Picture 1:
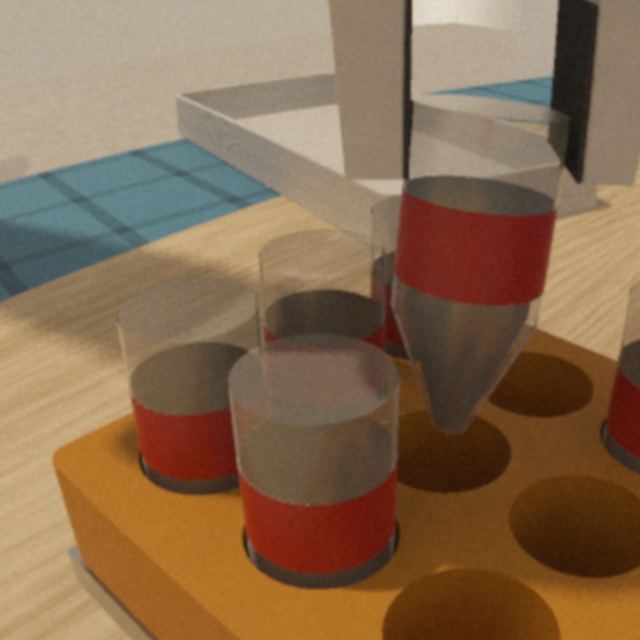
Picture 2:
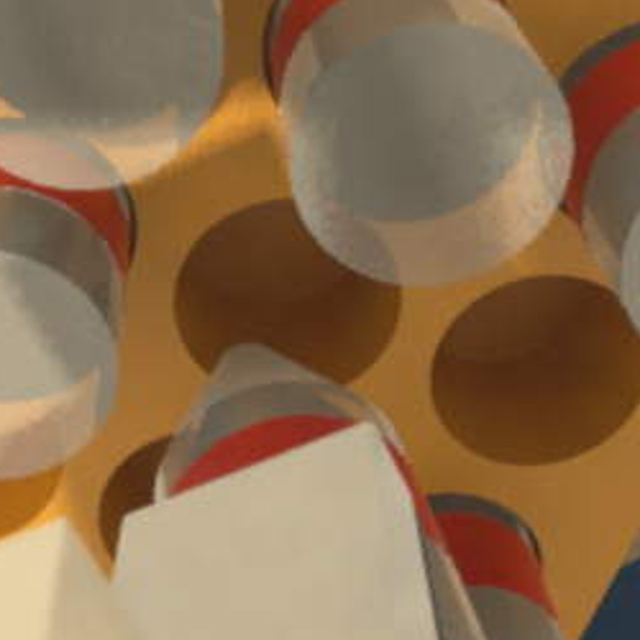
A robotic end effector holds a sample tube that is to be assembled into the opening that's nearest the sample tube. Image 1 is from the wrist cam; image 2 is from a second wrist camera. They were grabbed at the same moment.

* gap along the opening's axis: 9 mm
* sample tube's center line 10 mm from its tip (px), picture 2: (262, 423)
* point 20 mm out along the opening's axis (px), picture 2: (301, 405)
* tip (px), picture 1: (449, 425)
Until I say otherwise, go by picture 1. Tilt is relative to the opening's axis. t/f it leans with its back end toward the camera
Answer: false
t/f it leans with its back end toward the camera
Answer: false
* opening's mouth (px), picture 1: (442, 448)
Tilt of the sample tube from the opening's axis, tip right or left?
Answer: left
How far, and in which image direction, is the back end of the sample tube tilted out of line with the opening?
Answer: 3.8° to the right
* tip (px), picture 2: (246, 366)
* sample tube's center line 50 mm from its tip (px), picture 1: (490, 110)
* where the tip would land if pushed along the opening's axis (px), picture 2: (243, 324)
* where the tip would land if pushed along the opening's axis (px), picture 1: (446, 467)
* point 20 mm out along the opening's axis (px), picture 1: (448, 347)
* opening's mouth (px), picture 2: (287, 303)
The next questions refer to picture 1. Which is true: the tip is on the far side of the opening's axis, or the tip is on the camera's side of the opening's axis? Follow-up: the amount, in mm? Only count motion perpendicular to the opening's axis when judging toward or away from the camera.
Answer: camera's side, 5 mm
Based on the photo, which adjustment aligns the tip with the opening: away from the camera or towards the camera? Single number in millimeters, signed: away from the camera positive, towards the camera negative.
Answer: 5
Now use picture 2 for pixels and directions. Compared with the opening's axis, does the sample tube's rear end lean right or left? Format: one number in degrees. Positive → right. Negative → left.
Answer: 6.4
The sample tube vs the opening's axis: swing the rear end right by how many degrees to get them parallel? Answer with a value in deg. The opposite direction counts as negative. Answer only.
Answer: -6.4
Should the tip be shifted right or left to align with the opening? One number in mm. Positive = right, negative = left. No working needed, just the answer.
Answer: 5
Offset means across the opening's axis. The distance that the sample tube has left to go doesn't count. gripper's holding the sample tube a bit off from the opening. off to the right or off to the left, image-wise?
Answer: to the left
